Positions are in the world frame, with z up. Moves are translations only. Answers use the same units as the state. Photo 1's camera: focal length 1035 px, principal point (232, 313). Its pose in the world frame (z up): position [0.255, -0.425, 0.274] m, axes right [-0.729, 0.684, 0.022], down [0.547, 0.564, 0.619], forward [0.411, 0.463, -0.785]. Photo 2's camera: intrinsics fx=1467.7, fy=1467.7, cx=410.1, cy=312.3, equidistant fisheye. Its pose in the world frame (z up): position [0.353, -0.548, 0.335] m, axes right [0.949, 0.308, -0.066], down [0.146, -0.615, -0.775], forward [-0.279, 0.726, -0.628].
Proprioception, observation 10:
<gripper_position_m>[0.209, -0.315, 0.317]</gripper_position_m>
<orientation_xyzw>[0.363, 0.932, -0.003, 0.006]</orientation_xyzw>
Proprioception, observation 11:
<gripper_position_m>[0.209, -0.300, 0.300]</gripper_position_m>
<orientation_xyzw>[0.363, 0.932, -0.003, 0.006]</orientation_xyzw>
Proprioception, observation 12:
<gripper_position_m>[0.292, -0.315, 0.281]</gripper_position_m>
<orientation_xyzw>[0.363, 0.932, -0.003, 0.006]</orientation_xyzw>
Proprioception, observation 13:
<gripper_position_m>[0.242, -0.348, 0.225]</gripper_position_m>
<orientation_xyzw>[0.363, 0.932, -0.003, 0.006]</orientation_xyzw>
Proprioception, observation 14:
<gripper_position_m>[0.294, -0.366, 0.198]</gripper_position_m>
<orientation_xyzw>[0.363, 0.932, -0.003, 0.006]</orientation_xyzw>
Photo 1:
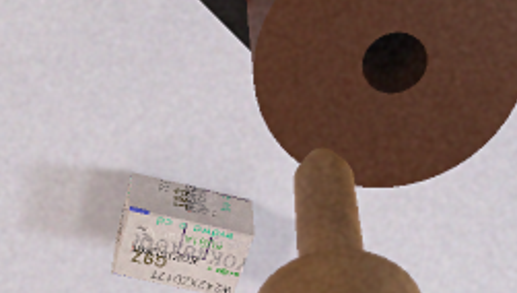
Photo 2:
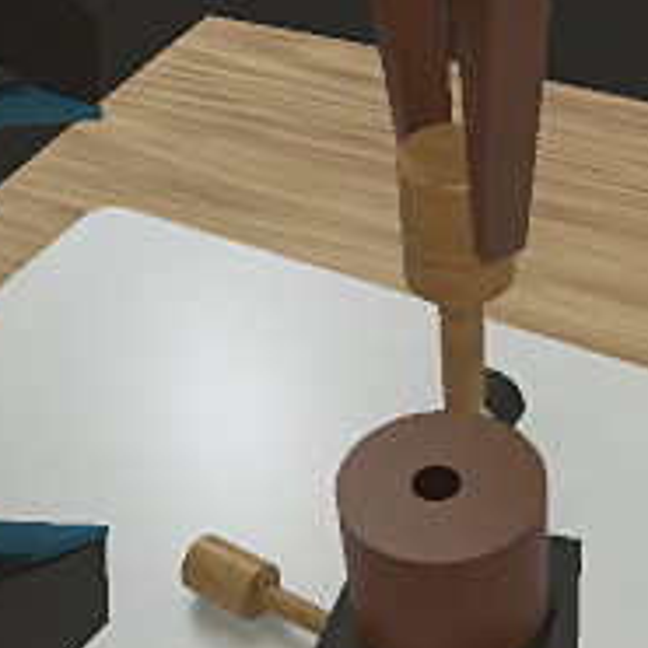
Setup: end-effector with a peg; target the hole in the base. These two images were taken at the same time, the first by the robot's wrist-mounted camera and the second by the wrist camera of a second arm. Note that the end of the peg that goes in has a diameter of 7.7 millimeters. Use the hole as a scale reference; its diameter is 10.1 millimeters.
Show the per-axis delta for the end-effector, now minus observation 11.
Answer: [0.085, -0.066, -0.102]

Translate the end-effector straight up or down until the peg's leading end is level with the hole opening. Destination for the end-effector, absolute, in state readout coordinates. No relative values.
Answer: [0.294, -0.366, 0.168]

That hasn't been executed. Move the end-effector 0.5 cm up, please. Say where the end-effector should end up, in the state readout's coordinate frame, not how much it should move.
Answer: [0.294, -0.366, 0.203]
